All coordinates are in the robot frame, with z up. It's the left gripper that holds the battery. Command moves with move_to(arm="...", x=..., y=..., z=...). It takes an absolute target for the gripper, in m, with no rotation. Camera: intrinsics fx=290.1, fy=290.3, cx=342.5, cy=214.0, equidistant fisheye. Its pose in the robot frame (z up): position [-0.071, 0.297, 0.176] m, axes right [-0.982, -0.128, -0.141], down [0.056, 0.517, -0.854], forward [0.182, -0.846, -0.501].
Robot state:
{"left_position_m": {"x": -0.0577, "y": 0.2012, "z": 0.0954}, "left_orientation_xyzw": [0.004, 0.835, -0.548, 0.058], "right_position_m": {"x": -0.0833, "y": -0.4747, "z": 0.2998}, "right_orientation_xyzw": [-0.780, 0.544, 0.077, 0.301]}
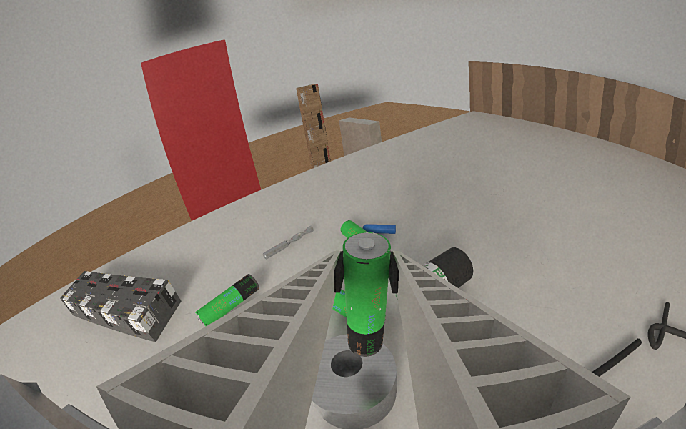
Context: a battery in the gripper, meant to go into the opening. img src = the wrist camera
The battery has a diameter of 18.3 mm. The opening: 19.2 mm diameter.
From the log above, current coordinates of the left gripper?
{"x": -0.0577, "y": 0.2012, "z": 0.0954}
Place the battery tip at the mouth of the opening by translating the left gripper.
move_to(arm="left", x=-0.0444, y=0.2007, z=0.0712)
